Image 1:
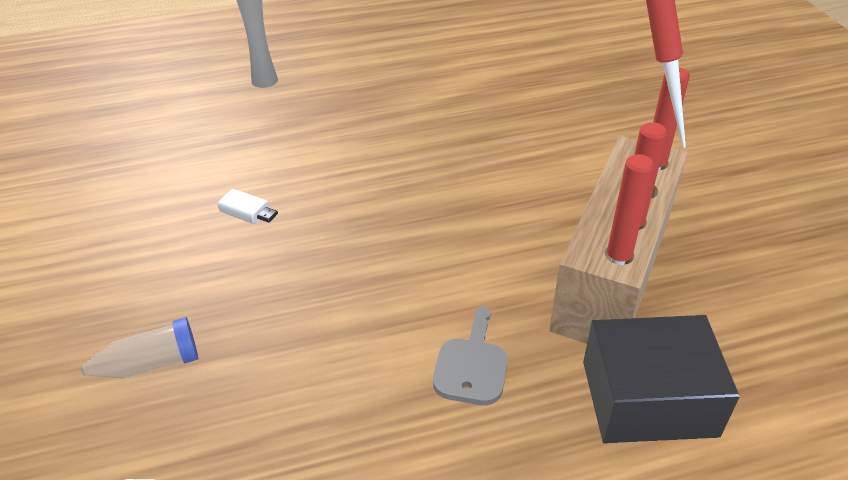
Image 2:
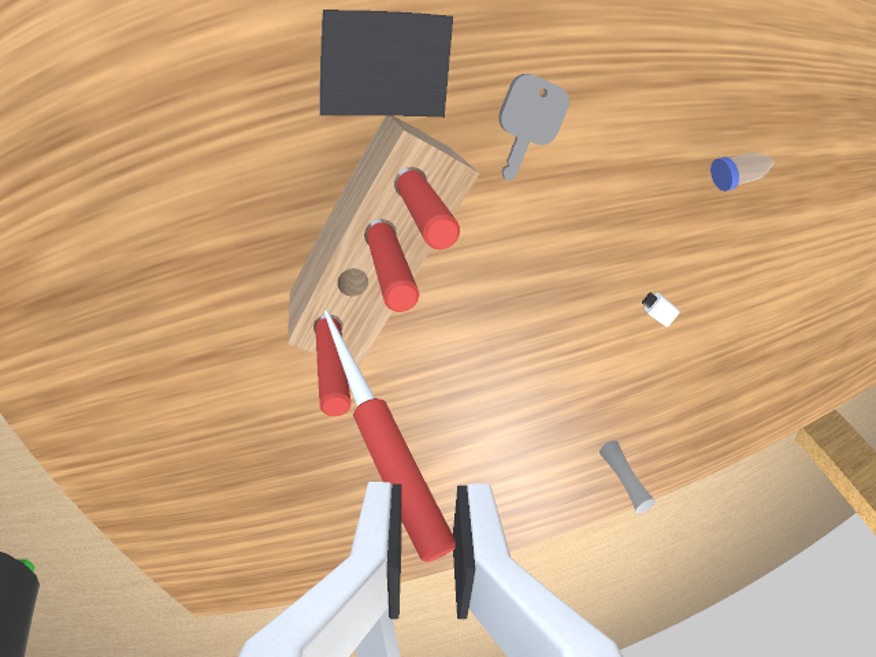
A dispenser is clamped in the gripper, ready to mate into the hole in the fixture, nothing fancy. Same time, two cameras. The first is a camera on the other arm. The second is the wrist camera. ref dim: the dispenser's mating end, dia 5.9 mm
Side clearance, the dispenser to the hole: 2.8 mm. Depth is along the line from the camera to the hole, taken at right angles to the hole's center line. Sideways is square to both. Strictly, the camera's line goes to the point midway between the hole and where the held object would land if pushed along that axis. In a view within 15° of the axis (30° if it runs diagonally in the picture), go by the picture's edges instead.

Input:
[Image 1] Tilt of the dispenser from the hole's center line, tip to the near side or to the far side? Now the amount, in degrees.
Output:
near side, 11 deg
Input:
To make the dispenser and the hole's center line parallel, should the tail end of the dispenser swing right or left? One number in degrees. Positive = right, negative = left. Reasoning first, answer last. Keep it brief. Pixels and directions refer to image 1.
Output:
Tip at (684, 147)
50 mm back along its center line: (664, 24)
If it were straight, that would be at (715, 33)
The difference has a component of 52.3 px left
At about 2.87 px/mm, that's 52.3 / 2.87 = 18.2 mm
Its tail end leans asin(18.2 / 50) = 21° that way, so its tip points right
=> 21
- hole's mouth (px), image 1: (644, 190)
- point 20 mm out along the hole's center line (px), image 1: (653, 152)
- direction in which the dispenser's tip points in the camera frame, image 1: [0.29, 0.86, 0.42]
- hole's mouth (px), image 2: (352, 282)
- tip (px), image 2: (326, 311)
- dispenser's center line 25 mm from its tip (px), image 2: (353, 373)
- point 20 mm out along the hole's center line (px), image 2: (357, 310)
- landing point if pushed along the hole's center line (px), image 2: (323, 276)
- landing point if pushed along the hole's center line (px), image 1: (671, 193)
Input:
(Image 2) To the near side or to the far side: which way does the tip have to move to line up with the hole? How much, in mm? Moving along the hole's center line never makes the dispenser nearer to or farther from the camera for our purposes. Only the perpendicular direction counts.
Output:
far side, 3.9 mm
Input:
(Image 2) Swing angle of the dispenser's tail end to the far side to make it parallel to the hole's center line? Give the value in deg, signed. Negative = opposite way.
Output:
-20
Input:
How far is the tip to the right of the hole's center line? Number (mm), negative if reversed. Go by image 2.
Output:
-10.3
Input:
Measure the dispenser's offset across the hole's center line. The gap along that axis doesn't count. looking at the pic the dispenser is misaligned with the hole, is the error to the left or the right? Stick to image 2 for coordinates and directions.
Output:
to the left
